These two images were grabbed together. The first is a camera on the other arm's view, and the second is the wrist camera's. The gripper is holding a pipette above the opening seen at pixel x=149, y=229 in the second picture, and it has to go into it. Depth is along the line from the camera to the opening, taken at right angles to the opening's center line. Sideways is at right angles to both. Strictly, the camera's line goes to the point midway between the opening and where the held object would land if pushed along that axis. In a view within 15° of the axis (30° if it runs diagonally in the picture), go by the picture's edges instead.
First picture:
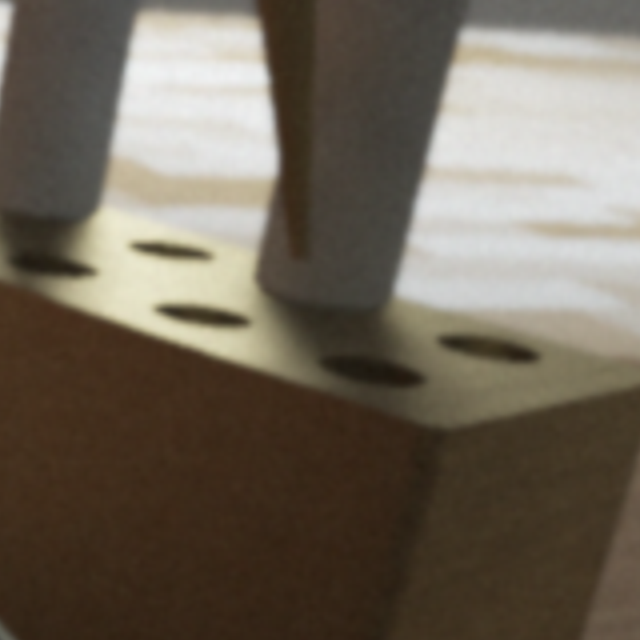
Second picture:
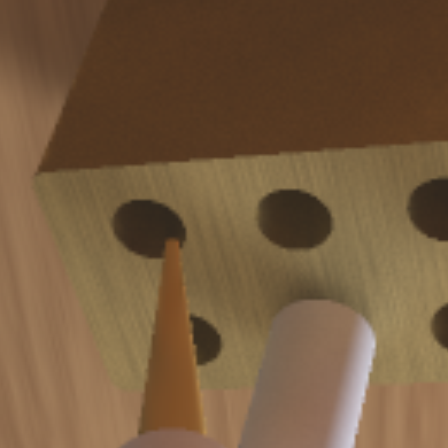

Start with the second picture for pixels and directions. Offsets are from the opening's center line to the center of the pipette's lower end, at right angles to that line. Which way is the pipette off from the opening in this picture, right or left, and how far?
Right, 3.8 mm
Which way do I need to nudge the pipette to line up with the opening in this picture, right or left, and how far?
Left, 3.8 mm
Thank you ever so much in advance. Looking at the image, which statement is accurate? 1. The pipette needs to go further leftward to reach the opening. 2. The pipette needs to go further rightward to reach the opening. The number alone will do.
1
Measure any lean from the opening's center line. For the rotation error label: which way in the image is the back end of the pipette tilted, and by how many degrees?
Right, 10°
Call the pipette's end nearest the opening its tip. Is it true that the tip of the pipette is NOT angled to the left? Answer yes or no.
no
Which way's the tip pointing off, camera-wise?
Away from the camera.
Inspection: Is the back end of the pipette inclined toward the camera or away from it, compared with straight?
The back end is inclined 13° toward the camera.
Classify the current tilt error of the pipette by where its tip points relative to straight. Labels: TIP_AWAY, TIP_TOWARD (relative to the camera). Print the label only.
TIP_AWAY
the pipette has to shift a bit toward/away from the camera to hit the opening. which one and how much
away, 8.9 mm
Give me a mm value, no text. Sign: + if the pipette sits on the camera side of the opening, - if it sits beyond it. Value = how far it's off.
8.9
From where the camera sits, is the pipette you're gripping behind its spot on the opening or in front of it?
In front
